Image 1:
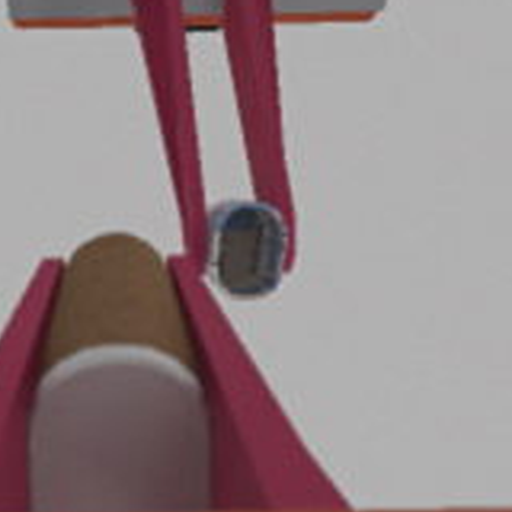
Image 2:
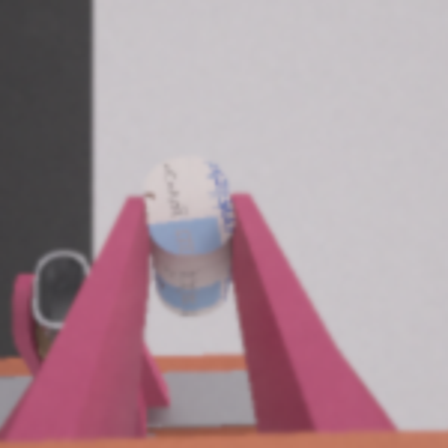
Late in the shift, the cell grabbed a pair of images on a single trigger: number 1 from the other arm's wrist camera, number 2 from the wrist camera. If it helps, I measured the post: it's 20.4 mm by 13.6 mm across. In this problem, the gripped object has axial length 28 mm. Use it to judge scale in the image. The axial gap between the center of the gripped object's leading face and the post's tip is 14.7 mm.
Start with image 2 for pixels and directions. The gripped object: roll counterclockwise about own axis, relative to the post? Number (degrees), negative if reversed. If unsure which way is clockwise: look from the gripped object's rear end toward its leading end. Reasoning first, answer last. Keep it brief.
Across its leading end, its midline runs from [153, 274] to [227, 265]
Matched to the post, that would run from [153, 271] to [227, 269]
So it's rolled about 6° counterclockwise
Answer: 6

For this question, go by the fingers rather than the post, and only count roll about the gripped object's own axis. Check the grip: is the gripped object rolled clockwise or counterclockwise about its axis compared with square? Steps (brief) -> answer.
Across its leading end, its midline runs from [153, 274] to [227, 265]
Square in the fingers, that would run from [153, 271] to [227, 269]
So it's rolled about 6° counterclockwise
Answer: counterclockwise

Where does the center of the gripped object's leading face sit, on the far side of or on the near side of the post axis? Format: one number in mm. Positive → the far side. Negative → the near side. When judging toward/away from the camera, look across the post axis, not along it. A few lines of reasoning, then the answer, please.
Image 2: leading end at [190, 270], post at [61, 288]
Image 1: leading end at [249, 251], post at [116, 275]
Let g be the gap along the axis, d the offset away from image 2's camera, and s the offset to the right in image 2
s ≈ 31.3 mm
In image 2 it looks -7.4 mm out along the axis: 0.38 g + 0.91 d - 0.19 s = -7.4
In image 1 it looks 5.0 mm out along the axis: 0.23 g - 0.96 d - 0.18 s = 5.0
Solving: g = 14.4 mm, d = -7.6 mm
Answer: -7.6

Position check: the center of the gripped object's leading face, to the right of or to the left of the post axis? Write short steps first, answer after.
Leading end at [190, 270], post at [61, 288]
Gap along the axis ≈ 14.7 mm
Pushed straight on, it lands at [190, 292]
Its miss has a component of 125.7 px right
Scale that way ≈ 4.02 px/mm
Offset = 125.7 / 4.02 = 31.3 mm
Answer: right

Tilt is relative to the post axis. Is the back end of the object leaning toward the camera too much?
No

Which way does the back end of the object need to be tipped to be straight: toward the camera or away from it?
The back end needs to be tipped toward the camera.
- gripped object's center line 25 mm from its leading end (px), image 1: [232, 243]
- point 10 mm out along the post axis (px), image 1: [115, 265]
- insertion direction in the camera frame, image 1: [0.00, 0.24, -0.97]
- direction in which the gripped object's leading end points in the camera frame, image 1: [0.01, 0.12, -0.99]
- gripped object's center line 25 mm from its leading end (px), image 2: [189, 211]
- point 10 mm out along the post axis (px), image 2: [55, 273]
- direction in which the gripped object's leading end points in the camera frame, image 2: [0.01, 0.56, 0.83]
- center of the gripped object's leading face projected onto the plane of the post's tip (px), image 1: [259, 265]

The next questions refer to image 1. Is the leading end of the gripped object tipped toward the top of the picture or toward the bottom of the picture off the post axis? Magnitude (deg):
up, 7°
